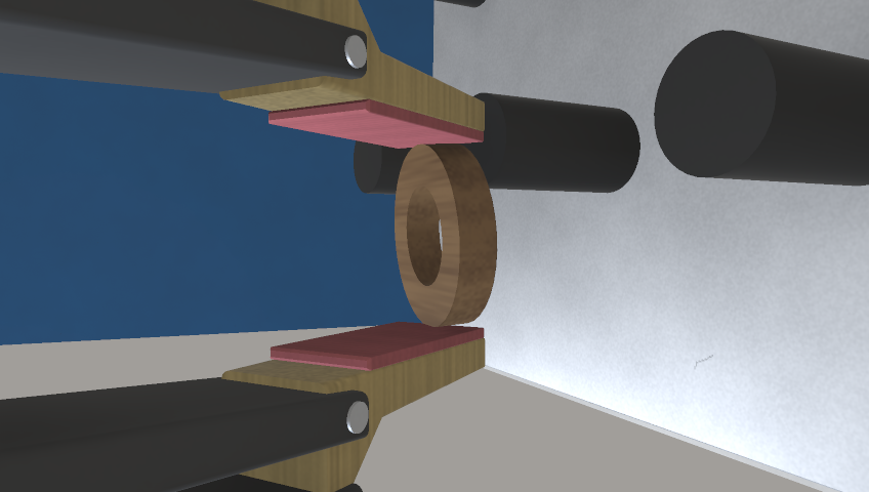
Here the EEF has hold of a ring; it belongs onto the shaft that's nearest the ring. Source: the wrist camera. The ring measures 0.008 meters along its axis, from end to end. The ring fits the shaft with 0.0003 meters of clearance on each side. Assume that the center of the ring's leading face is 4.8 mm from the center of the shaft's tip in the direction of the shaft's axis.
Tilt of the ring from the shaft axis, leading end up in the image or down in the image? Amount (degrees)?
4° up
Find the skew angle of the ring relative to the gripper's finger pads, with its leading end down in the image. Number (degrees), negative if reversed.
-4
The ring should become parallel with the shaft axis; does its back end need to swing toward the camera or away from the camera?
Toward
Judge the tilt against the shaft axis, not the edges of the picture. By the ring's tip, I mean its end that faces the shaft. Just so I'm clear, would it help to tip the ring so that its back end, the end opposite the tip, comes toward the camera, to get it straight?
Yes
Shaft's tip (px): [478, 140]
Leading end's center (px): [457, 233]
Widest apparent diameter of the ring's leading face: 180 px
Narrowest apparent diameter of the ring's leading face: 71 px
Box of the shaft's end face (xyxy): [454, 92, 506, 187]
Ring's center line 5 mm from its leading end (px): [435, 235]
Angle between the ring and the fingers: 38°
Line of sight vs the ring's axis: 67°
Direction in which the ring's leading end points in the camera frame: [0.93, -0.07, 0.36]
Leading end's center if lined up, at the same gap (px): [459, 139]
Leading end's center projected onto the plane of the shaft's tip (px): [476, 233]
